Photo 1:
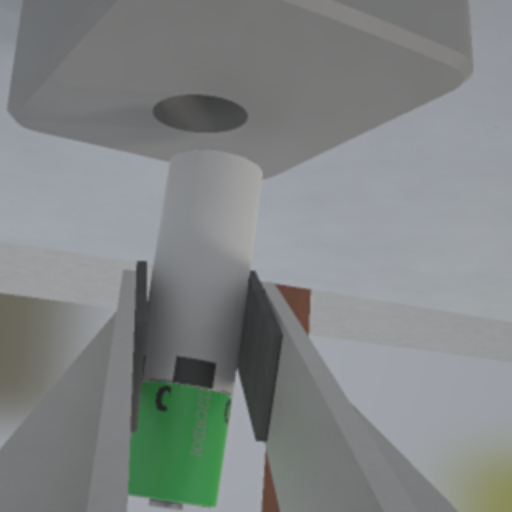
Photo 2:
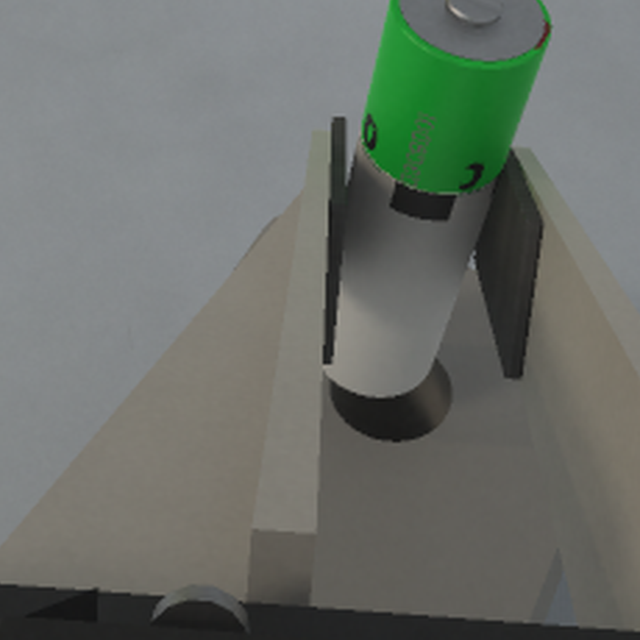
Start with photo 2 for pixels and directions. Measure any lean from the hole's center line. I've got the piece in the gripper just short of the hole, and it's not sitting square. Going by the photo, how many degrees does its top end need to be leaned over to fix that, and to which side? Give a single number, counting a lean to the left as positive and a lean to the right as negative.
4.6°

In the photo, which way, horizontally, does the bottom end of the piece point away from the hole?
Left

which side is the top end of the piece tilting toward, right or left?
right

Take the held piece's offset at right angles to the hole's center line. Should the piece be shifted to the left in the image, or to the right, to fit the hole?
It should be shifted to the right.

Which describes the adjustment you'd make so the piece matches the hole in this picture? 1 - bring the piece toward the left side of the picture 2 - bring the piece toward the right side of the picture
2
